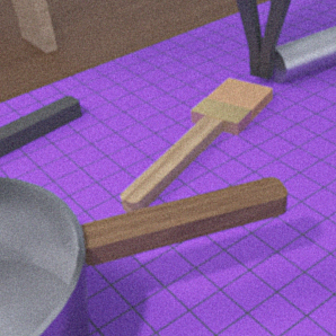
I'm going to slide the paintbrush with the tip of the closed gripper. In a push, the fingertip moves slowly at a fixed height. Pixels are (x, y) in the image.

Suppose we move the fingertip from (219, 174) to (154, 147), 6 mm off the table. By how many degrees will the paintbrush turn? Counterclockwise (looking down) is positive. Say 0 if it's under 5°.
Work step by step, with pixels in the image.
In the image, it goes mostly left.
The center of mass is at (210, 126).
The push's line passes below the center of mass.
Pushing left, below the center of mass, turns it clockwise.
Answer: -26
